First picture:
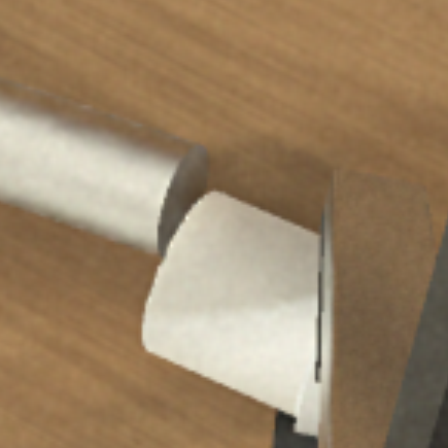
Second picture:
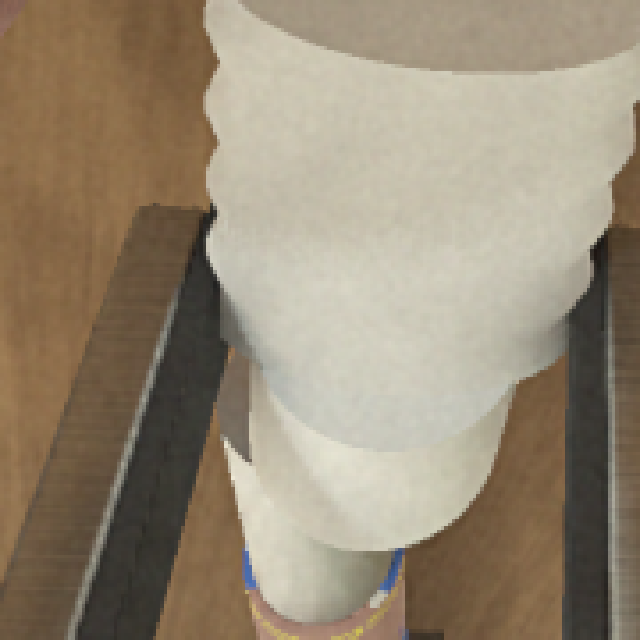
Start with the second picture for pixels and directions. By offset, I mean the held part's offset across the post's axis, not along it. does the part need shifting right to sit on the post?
no
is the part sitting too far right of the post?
yes
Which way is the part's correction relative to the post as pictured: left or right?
Left
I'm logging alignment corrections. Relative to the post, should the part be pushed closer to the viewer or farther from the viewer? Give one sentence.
It should be pushed farther from the viewer.
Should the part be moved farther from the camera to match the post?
Yes
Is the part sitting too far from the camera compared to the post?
No
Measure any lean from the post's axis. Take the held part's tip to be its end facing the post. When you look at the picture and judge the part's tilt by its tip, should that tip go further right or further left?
The tip should go further right.
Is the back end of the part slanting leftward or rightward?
It slants rightward.
